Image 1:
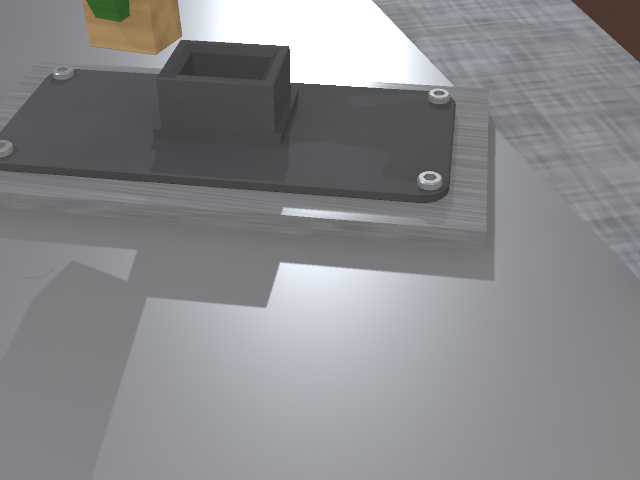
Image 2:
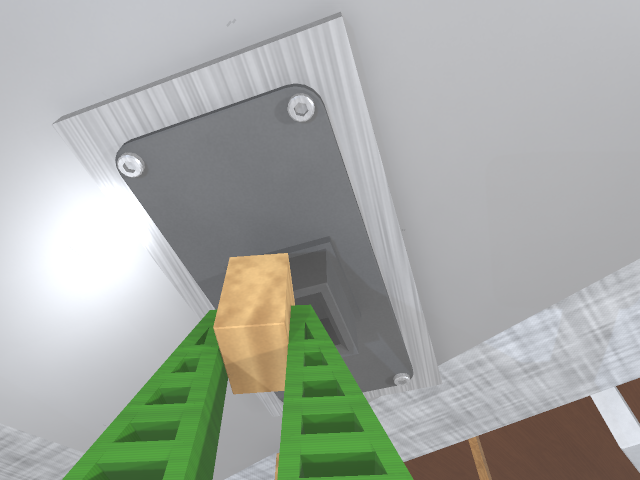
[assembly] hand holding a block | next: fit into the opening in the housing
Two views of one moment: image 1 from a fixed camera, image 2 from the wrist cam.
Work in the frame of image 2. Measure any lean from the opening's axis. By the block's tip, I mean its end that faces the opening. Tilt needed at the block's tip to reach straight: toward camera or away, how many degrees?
Toward, 3°

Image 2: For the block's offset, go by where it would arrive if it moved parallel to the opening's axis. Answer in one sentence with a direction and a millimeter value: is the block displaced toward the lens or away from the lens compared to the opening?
It is displaced 23 mm toward the lens.

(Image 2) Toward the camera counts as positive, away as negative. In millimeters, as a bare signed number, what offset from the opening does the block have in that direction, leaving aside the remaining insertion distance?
23

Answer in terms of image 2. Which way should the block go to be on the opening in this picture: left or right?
right

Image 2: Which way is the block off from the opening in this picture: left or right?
left

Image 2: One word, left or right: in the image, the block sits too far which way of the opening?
left

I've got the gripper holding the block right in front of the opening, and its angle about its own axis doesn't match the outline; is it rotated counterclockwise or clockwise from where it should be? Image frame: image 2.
It's rotated 15° clockwise from where it should be.

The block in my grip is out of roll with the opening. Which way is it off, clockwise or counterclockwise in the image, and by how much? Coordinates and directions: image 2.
Clockwise, by 15°.

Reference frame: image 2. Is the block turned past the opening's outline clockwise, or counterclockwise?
clockwise
